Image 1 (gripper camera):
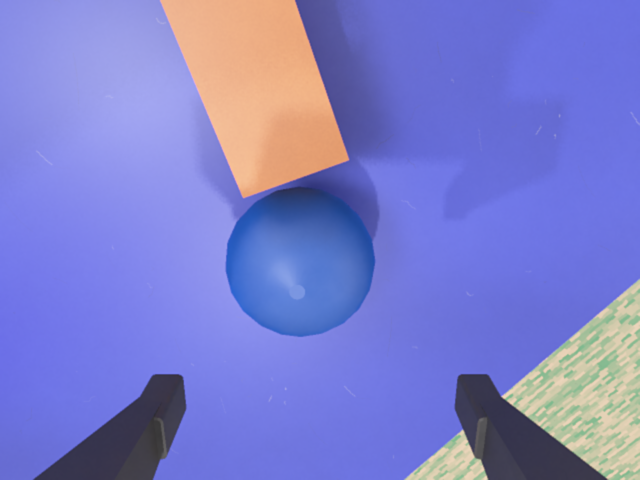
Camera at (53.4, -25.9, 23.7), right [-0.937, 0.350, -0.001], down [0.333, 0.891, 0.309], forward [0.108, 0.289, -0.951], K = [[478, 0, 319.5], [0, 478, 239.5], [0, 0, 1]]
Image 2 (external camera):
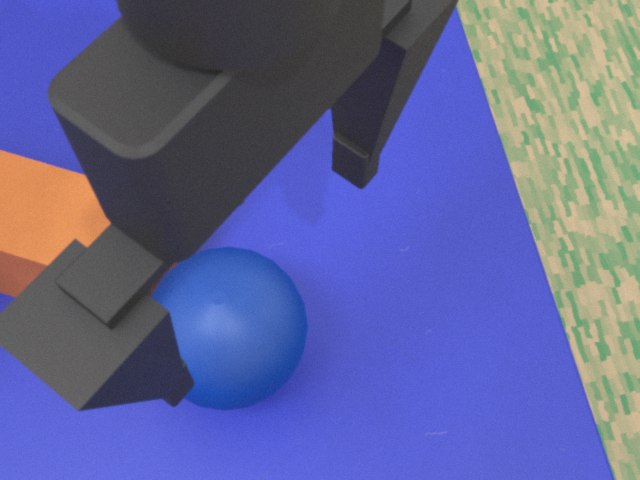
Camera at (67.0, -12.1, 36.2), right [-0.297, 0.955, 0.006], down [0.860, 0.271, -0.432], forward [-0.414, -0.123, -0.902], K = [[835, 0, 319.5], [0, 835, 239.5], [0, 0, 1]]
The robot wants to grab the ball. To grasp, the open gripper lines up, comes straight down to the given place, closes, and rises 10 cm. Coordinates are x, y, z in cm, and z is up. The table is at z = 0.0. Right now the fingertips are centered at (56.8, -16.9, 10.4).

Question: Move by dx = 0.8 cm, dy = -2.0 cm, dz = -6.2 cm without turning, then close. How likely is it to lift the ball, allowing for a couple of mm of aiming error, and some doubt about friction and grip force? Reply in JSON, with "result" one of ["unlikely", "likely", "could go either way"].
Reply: {"result": "likely"}

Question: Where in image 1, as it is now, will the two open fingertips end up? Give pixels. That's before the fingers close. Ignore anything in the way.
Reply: (187, 276) and (388, 276)
